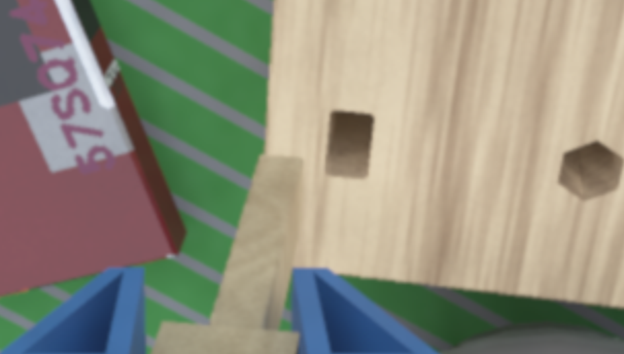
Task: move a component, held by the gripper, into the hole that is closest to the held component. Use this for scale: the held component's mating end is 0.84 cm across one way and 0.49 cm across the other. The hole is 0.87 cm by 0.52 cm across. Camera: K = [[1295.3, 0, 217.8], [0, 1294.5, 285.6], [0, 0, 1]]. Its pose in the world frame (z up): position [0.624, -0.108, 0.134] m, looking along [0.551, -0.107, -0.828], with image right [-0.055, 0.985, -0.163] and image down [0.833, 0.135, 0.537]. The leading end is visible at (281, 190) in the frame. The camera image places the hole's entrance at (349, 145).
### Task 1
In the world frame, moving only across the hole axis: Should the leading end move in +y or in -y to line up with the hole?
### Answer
+y
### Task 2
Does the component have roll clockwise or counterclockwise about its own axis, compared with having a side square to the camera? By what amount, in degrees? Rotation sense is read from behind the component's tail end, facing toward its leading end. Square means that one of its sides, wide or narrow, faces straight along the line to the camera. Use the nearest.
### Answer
counterclockwise, 12°
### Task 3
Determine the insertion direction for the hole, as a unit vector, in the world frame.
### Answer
[0.00, 0.00, -1.00]
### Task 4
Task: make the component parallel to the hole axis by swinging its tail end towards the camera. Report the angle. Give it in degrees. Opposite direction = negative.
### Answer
0
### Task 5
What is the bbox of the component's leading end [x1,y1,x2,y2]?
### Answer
[258, 154, 304, 224]
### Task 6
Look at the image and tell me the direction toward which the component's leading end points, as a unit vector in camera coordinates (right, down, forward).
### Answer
[0.16, -0.54, 0.83]
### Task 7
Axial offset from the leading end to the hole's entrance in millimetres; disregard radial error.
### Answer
12.5 mm
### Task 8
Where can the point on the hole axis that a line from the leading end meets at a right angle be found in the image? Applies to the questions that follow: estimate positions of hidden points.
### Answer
(340, 196)
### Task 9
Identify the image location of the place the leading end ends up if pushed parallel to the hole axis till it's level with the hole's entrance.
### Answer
(294, 139)
